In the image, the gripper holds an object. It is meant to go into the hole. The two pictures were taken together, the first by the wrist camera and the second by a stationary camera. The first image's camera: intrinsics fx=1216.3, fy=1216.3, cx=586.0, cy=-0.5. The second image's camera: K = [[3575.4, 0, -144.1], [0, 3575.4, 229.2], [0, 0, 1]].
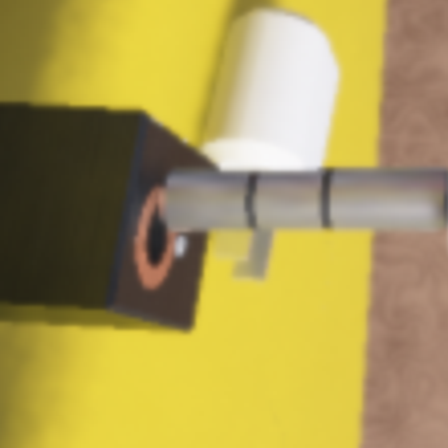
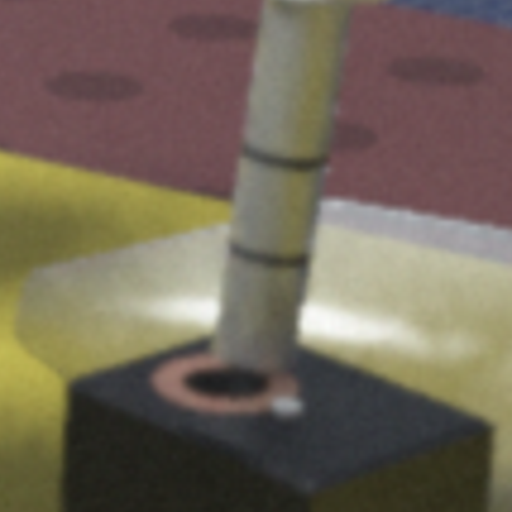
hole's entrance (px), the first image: [157, 235]
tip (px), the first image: [164, 199]
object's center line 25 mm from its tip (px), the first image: [408, 198]
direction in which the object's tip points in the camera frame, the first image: [-1.00, 0.00, -0.03]
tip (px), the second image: [252, 365]
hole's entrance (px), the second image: [225, 384]
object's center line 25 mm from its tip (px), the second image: [301, 45]
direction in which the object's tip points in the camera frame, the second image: [-0.11, 0.94, 0.33]
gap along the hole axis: 0.3 mm
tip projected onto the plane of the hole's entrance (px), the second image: [251, 370]
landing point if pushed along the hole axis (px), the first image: [161, 199]
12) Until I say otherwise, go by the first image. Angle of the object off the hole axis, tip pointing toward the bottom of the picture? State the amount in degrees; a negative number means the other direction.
3.7
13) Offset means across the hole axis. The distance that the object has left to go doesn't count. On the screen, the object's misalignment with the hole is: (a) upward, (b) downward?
(a) upward
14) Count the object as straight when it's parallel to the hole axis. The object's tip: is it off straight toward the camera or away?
Toward, by 3.3°.
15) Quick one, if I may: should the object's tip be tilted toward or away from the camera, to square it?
Away
